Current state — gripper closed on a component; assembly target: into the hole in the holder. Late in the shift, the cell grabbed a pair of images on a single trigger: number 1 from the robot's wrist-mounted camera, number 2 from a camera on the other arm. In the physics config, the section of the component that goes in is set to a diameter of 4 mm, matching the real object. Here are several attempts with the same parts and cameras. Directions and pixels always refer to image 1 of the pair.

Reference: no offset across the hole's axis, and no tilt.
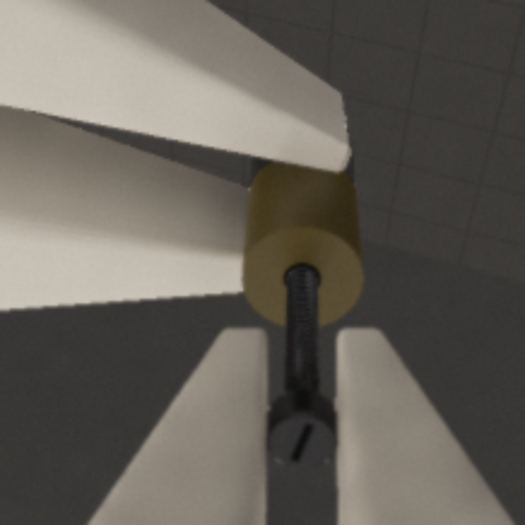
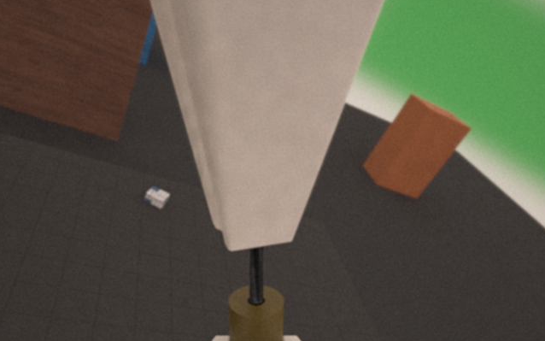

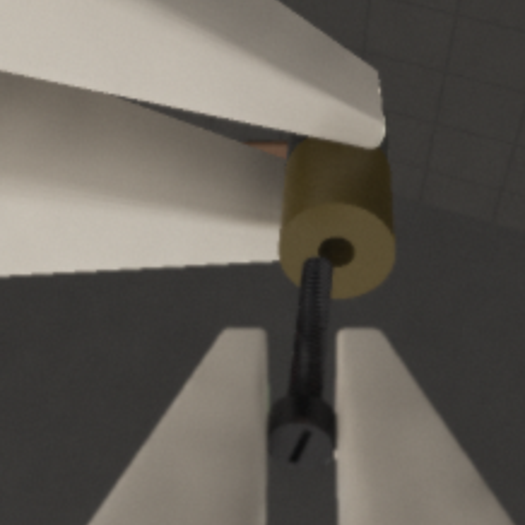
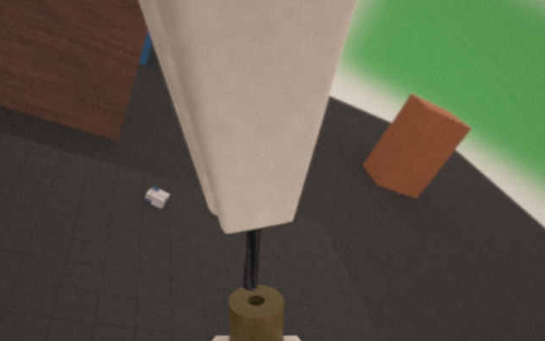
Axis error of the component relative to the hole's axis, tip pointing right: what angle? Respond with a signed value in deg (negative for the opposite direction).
2
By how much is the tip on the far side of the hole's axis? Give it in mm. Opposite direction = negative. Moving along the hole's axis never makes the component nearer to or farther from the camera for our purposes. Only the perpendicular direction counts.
-2
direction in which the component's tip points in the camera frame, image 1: [0.09, -0.48, 0.87]

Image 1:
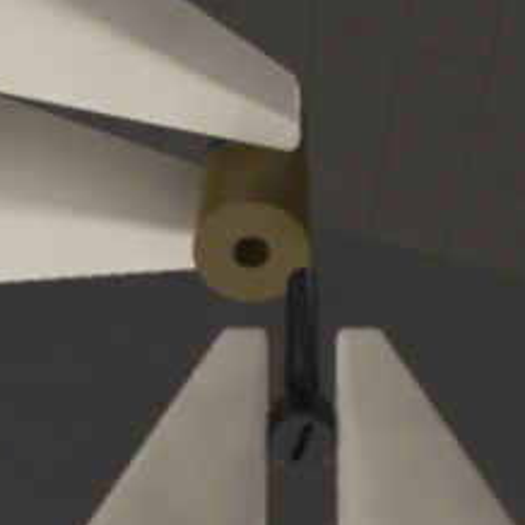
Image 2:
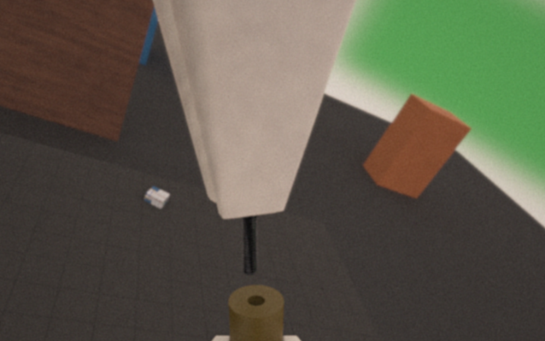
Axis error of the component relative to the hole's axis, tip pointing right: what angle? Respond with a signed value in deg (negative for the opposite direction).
0
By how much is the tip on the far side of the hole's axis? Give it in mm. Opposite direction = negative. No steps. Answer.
0
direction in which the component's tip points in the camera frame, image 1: [0.02, -0.40, 0.92]

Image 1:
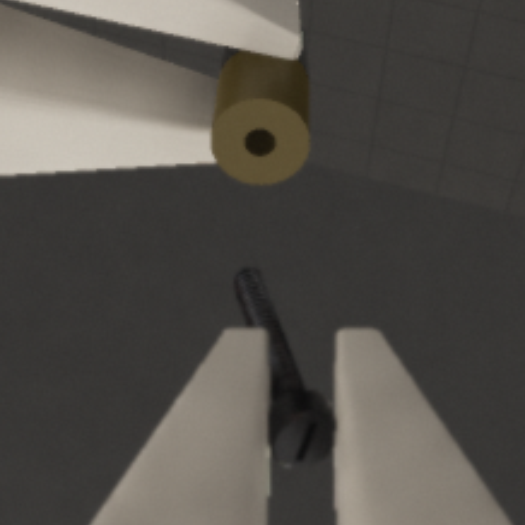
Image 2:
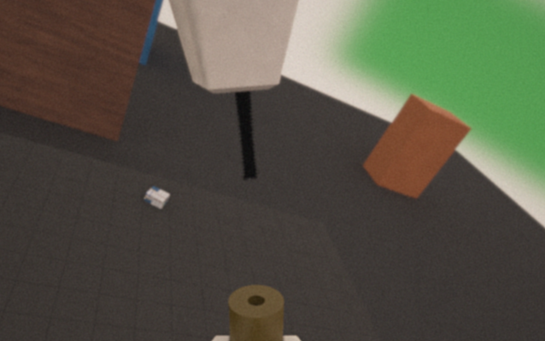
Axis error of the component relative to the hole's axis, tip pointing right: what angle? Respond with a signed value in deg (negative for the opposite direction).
-15
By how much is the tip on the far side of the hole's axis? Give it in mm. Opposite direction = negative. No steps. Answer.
-2
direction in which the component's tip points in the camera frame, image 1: [-0.25, -0.41, 0.88]
